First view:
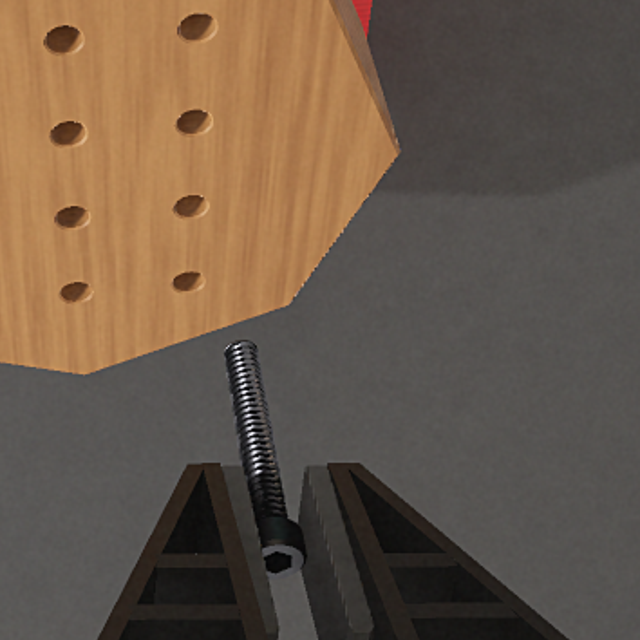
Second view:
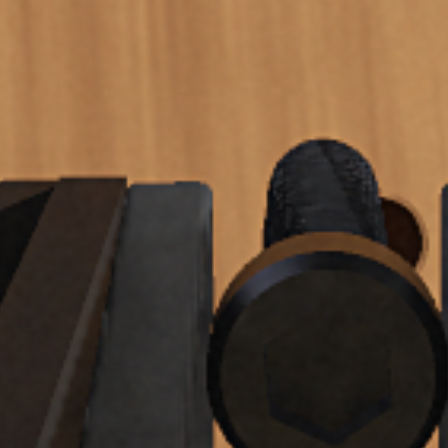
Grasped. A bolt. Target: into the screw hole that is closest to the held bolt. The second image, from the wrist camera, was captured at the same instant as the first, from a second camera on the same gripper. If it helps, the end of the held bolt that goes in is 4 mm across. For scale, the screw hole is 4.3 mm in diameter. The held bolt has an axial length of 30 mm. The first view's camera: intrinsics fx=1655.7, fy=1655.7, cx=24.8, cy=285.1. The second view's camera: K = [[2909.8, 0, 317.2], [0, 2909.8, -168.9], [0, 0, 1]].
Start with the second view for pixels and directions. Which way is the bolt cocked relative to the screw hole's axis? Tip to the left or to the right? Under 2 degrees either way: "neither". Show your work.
Tip at (322, 191)
30 mm back along its center line: (328, 375)
If it were straight, that would be at (258, 193)
The difference has a component of 68.6 px to the right
At about 39.68 px/mm, that's 68.6 / 39.68 = 1.7 mm
Its back end leans asin(1.7 / 30) = 3° that way, so its tip points to the left
Answer: Left
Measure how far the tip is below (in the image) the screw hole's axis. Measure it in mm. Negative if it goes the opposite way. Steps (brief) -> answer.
Tip at (322, 191), screw hole at (376, 243)
Gap along the axis ≈ 33.8 mm
Pushed straight in, it lands at (361, 190)
Its miss has a component of 52.5 px toward the top of the picture
Scale that way ≈ 21.52 px/mm
Offset = 52.5 / 21.52 = 2.4 mm
Answer: -2.4
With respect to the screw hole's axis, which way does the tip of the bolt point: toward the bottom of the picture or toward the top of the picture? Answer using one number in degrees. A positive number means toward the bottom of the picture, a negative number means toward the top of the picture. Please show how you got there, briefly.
Tip at (322, 191)
30 mm back along its center line: (328, 375)
If it were straight, that would be at (258, 193)
The difference has a component of 182.6 px toward the bottom of the picture
At about 40.21 px/mm, that's 182.6 / 40.21 = 4.5 mm
Its back end leans asin(4.5 / 30) = 9° that way, so its tip points toward the top of the picture
Answer: -9
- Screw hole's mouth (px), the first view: (194, 123)
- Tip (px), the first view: (240, 351)
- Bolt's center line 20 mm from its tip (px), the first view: (263, 485)
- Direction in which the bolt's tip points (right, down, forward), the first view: [-0.02, -0.67, 0.74]
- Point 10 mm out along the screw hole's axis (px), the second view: (368, 247)
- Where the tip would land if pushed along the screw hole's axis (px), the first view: (197, 137)
